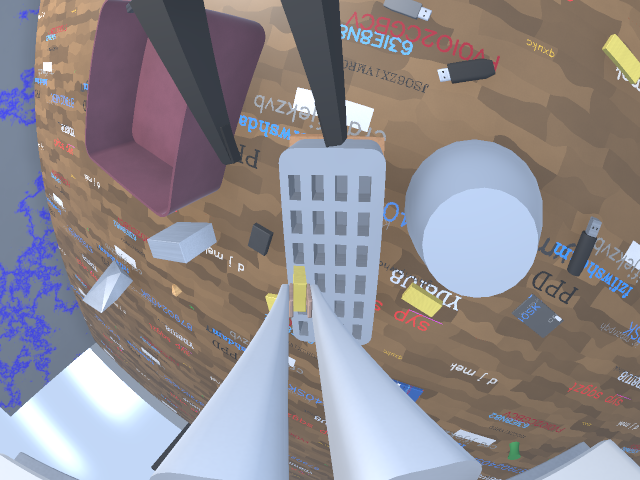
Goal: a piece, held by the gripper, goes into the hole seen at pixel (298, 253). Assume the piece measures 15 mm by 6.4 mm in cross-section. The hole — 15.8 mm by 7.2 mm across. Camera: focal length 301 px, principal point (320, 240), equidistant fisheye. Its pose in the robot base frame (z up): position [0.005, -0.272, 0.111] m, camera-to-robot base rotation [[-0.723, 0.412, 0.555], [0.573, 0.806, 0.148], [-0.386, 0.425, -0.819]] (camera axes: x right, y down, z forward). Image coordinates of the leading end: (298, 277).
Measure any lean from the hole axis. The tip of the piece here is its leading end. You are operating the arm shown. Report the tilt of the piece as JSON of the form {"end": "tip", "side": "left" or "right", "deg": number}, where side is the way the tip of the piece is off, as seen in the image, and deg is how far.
{"end": "tip", "side": "left", "deg": 6}
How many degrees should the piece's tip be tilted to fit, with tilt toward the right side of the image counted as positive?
6°
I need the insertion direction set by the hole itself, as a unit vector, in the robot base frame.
[0.21, -0.16, -0.96]
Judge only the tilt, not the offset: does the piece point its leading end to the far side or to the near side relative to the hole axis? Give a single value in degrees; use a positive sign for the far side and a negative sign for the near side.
19
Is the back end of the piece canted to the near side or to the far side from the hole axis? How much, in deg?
Near side, 19°
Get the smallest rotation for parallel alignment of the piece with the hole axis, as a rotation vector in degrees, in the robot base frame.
[-4, 19, -4]
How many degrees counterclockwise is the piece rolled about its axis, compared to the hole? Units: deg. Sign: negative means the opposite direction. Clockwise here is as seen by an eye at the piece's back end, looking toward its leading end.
-4
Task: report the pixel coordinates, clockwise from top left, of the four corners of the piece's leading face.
(293, 265), (304, 265), (303, 290), (292, 289)
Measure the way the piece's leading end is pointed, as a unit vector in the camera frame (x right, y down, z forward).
[-0.09, -0.20, 0.98]
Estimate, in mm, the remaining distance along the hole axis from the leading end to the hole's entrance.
25 mm
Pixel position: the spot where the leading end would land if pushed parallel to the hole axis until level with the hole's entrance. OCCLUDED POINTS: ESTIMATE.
(305, 256)
